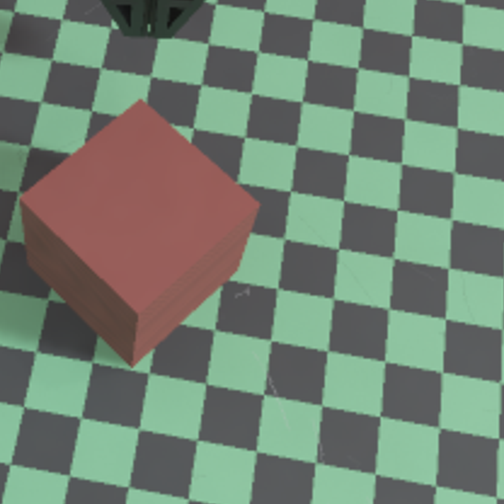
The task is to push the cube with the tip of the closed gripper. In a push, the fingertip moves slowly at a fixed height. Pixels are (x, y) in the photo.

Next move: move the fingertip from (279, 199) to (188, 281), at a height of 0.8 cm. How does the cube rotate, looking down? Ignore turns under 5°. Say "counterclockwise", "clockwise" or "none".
clockwise
